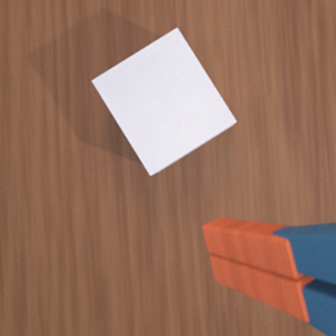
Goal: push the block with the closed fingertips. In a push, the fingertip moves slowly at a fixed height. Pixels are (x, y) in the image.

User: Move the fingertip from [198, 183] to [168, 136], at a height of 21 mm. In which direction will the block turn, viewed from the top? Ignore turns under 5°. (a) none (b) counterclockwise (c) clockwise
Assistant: c
